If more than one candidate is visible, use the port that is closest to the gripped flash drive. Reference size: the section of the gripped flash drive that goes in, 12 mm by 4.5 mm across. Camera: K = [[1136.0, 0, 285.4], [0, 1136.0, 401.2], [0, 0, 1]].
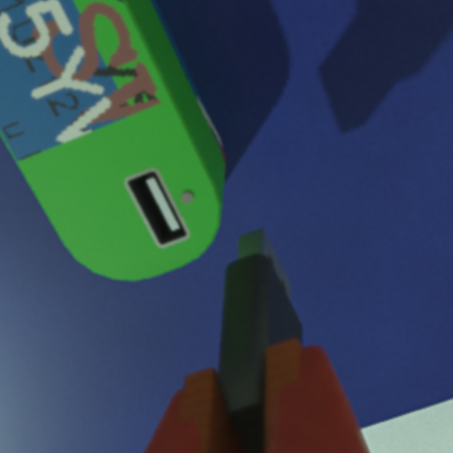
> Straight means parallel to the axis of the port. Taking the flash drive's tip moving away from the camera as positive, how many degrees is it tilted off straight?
-2°

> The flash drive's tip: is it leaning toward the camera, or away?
toward

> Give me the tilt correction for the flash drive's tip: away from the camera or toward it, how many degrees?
Away from the camera, 2°

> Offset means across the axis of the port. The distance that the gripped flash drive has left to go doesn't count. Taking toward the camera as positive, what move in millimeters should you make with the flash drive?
6.1 mm

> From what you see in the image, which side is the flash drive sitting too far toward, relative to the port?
The right

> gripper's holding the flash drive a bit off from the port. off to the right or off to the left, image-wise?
to the right

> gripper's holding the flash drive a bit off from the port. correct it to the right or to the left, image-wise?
to the left
